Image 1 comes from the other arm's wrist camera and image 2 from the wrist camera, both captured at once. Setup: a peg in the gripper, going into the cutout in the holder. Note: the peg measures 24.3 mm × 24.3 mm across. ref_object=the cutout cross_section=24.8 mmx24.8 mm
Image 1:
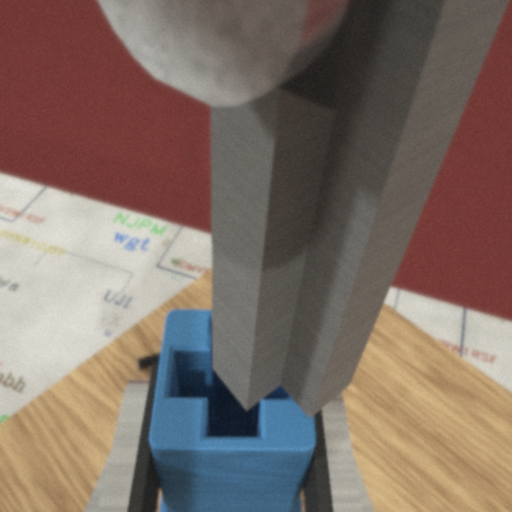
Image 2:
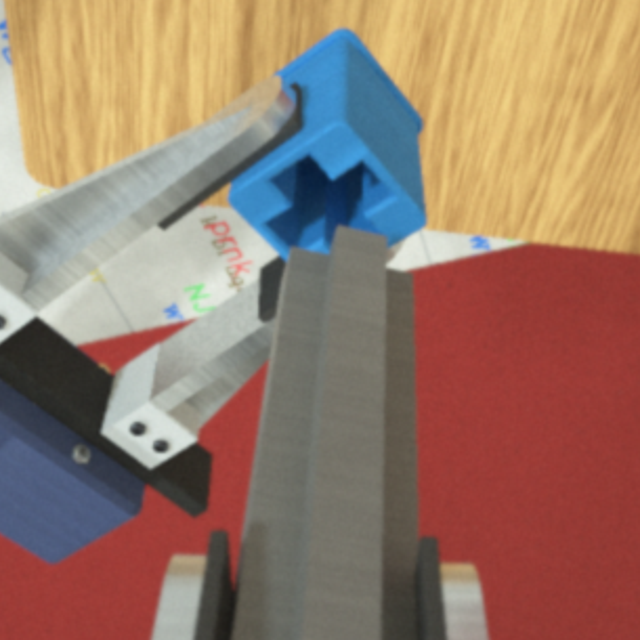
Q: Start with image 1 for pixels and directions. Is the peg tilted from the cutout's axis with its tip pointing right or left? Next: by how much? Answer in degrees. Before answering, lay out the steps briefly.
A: Tip at (282, 352)
50 mm back along its center line: (323, 137)
If it were straight, that would be at (314, 123)
The difference has a component of 8.2 px right
At about 8.72 px/mm, that's 8.2 / 8.72 = 0.9 mm
Its back end leans asin(0.9 / 50) = 1° that way, so its tip points left
Answer: left, 1 deg

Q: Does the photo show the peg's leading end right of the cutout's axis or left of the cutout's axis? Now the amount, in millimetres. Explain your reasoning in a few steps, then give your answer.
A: Tip at (282, 352), cutout at (234, 372)
Gap along the axis ≈ 9.9 mm
Pushed straight in, it lands at (278, 380)
Its miss has a component of 44.4 px right
Scale that way ≈ 5.13 px/mm
Offset = 44.4 / 5.13 = 8.7 mm
Answer: right, 8.7 mm

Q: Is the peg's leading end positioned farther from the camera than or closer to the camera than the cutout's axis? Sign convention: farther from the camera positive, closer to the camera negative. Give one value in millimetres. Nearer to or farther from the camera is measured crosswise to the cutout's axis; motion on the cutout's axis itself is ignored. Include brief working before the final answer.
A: Image 1: tip at (282, 352), cutout at (234, 372)
Image 2: tip at (347, 273), cutout at (328, 212)
Let g be the gap along the axis, d the offset away from image 1's camera, and s the offset to the right in image 1
s ≈ 8.7 mm
In image 1 it looks 3.5 mm out along the axis: 0.49 g + 0.87 d - 0.07 s = 3.5
In image 2 it looks 11.9 mm out along the axis: 0.57 g - 0.48 d + 0.67 s = 11.9
Solving: g = 9.9 mm, d = -0.9 mm
Answer: -0.9

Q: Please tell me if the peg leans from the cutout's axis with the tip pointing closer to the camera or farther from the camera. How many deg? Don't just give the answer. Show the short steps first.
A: Tip at (282, 352)
50 mm back along its center line: (323, 137)
If it were straight, that would be at (314, 123)
The difference has a component of 13.2 px closer to the camera
At about 5.07 px/mm, that's 13.2 / 5.07 = 2.6 mm
Its back end leans asin(2.6 / 50) = 3° that way, so its tip points farther from the camera
Answer: farther, 3 deg

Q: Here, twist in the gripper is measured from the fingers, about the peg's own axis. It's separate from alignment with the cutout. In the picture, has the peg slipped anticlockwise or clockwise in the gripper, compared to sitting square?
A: clockwise
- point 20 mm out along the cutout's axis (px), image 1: (236, 312)
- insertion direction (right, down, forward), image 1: [-0.04, 0.72, 0.69]
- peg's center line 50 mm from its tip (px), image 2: (332, 489)
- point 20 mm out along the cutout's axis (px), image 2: (324, 274)
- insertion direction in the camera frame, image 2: [0.03, -0.61, 0.79]
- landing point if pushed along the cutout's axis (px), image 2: (347, 243)

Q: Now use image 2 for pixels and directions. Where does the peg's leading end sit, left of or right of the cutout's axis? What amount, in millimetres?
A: right, 4.2 mm

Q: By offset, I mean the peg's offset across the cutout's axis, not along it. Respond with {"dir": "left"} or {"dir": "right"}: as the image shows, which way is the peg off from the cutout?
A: {"dir": "right"}

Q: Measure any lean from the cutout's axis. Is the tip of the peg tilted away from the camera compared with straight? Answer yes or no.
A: no

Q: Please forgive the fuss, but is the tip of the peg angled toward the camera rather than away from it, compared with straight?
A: Yes
